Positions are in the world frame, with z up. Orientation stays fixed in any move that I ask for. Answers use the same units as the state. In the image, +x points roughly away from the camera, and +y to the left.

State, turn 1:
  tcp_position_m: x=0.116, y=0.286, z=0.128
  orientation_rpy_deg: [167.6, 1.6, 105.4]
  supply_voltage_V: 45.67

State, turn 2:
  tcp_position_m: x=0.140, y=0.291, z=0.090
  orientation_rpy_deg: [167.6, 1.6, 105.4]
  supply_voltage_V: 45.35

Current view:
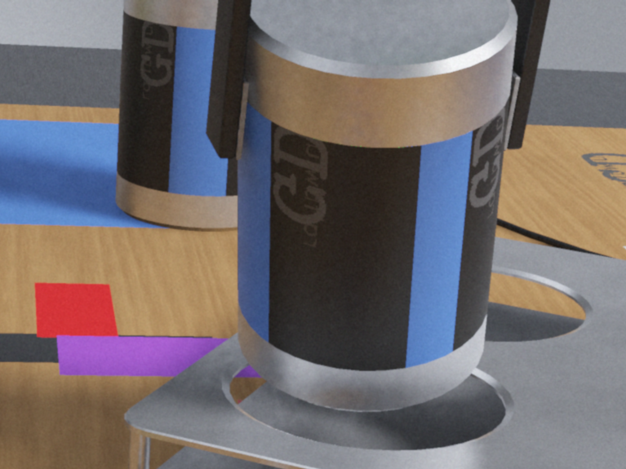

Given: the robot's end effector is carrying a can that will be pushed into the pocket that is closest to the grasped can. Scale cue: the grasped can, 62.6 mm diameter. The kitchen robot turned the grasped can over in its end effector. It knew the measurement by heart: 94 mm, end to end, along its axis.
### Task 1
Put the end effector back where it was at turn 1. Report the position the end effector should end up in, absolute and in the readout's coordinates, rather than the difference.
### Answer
x=0.116, y=0.286, z=0.128
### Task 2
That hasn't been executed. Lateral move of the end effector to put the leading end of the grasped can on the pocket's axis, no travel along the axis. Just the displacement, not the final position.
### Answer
x=-0.010, y=-0.002, z=0.000
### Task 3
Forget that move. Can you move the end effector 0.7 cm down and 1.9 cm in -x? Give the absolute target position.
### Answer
x=0.121, y=0.291, z=0.083
